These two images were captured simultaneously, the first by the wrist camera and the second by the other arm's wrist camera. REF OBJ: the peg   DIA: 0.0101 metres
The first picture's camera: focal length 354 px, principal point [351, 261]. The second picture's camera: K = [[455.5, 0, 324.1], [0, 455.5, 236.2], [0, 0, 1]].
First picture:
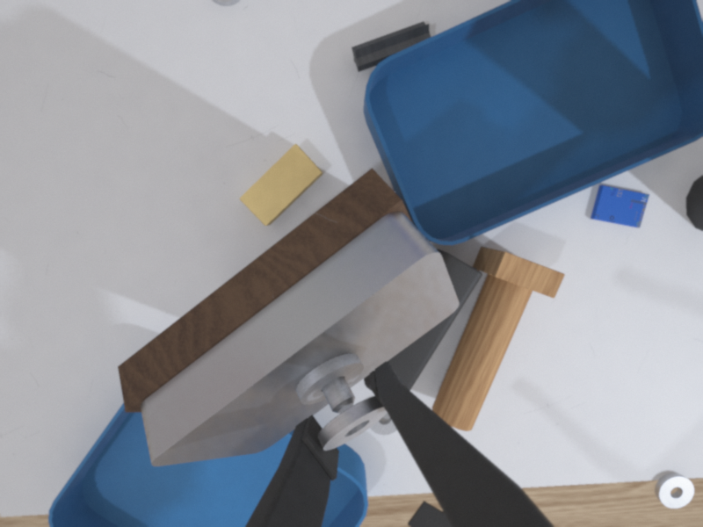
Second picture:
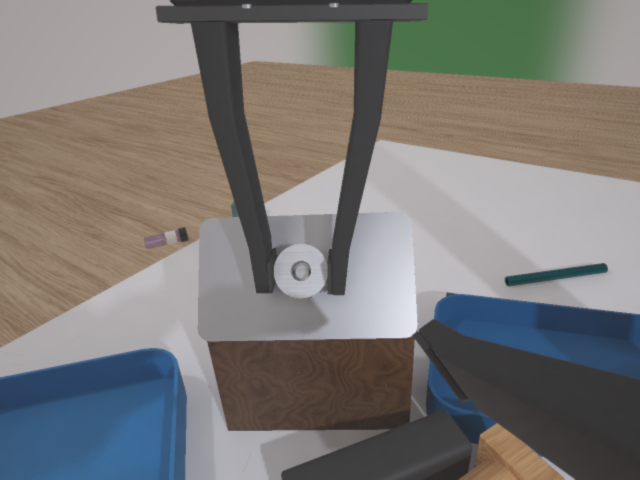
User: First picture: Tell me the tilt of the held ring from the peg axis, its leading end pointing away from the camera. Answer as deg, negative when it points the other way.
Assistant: +0.1

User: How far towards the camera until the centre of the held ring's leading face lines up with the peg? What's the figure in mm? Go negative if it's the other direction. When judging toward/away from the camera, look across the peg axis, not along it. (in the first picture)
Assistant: -0.1
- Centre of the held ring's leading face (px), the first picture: [351, 416]
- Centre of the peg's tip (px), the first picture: [345, 408]
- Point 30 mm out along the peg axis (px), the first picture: [388, 490]
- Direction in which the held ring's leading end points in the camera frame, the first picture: [-0.49, -0.70, 0.52]
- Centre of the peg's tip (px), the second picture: [302, 272]
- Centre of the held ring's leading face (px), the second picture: [301, 271]
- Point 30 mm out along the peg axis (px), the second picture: [295, 267]
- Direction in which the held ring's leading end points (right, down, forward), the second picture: [0.05, 0.15, 0.99]
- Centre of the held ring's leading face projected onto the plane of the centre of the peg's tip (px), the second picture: [302, 272]
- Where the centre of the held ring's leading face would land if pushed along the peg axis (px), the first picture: [346, 407]
